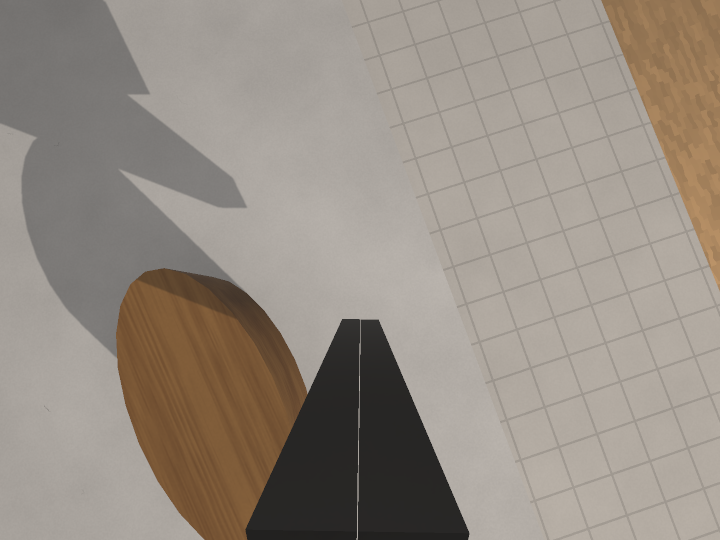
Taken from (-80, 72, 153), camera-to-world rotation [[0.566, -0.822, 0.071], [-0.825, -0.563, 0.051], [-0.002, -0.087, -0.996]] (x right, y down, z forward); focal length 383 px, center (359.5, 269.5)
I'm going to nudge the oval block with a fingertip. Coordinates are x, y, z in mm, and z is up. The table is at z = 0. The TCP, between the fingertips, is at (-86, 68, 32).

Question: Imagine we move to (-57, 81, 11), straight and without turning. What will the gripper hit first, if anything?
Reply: Nothing
